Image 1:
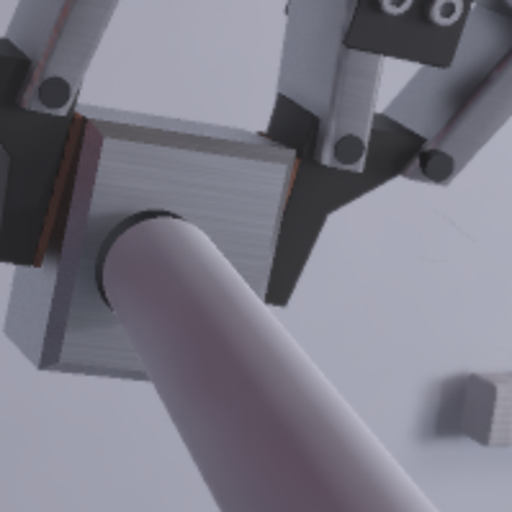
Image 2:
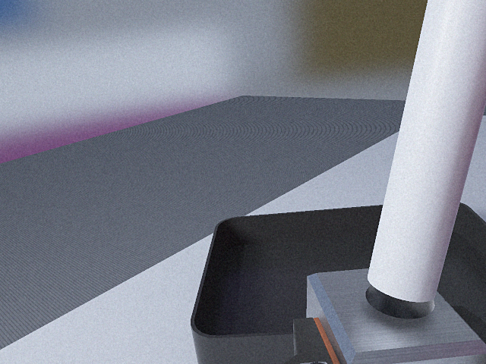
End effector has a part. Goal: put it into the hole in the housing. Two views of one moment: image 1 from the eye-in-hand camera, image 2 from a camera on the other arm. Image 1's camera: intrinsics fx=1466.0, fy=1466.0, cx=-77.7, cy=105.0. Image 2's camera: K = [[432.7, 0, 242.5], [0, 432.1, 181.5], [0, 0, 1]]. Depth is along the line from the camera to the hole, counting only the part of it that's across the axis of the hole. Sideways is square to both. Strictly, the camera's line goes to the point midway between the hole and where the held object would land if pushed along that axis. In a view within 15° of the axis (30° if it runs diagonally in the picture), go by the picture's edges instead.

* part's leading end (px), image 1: (161, 274)
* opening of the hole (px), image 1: (150, 267)
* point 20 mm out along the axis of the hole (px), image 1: (210, 308)
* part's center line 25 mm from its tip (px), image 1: (205, 339)
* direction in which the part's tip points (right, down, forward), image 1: [-0.05, -0.20, 0.98]
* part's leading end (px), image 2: (400, 284)
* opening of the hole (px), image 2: (399, 298)
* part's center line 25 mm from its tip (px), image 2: (423, 189)
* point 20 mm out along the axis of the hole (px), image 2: (406, 226)
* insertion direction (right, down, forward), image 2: [0.03, 0.94, 0.33]
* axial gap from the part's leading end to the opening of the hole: 3.9 mm
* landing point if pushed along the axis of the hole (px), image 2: (399, 298)
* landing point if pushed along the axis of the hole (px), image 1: (150, 267)

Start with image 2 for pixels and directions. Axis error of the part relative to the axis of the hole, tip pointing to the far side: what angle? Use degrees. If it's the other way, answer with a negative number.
-8

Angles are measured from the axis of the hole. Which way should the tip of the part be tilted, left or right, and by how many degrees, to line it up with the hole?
Right, 7 degrees

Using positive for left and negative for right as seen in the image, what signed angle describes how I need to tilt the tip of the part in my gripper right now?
-7°
